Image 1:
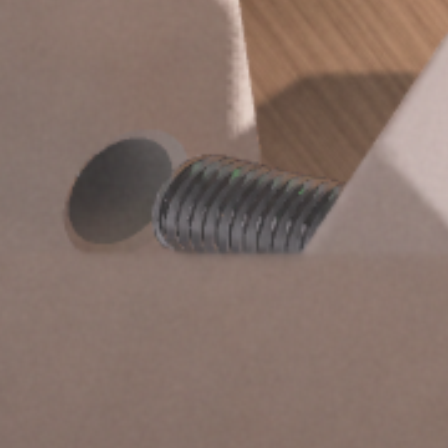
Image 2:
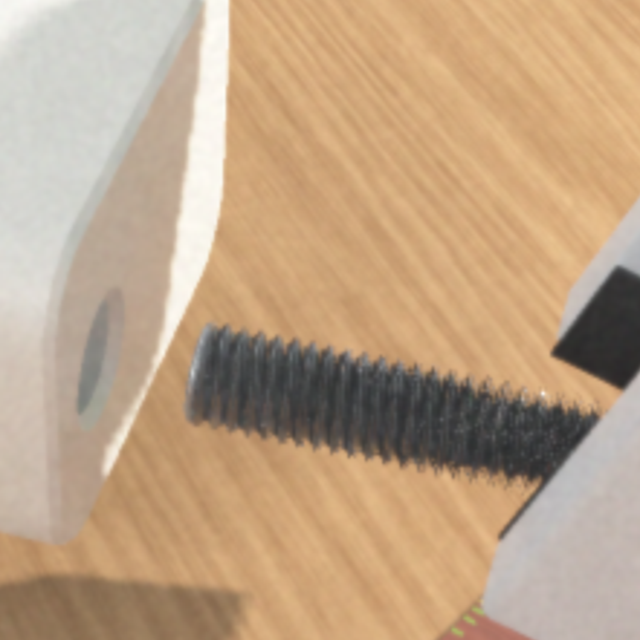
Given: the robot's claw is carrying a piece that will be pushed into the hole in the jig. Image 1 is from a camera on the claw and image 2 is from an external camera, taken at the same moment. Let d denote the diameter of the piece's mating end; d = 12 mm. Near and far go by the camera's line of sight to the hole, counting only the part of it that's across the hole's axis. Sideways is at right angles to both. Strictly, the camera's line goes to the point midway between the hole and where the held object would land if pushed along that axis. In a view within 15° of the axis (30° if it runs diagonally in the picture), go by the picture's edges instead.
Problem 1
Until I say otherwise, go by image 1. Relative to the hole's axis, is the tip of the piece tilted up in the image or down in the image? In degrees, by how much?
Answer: down, 1°

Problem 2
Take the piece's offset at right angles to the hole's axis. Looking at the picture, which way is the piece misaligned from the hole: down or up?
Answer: Up

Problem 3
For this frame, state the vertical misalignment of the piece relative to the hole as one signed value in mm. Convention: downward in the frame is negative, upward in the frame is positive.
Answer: +1.0 mm

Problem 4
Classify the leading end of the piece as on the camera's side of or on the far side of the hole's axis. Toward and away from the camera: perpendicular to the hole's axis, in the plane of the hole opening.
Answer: camera's side
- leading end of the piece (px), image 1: (194, 201)
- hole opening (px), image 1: (132, 192)
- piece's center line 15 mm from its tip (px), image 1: (292, 225)
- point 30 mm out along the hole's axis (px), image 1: (321, 247)
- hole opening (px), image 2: (101, 359)
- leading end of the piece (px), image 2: (198, 372)
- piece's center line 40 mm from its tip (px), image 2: (560, 447)
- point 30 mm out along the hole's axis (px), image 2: (364, 416)
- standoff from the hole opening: 10.9 mm
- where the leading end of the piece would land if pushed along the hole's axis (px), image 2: (105, 352)
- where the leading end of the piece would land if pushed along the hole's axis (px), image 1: (130, 183)

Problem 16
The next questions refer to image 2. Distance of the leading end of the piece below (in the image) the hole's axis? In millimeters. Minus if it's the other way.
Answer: -0.9

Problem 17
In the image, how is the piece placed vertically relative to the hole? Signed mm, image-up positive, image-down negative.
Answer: +0.9 mm

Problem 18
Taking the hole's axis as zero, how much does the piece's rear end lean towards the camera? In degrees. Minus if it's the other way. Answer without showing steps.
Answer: -1

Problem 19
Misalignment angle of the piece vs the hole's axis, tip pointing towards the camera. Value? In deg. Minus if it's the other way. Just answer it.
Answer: 1
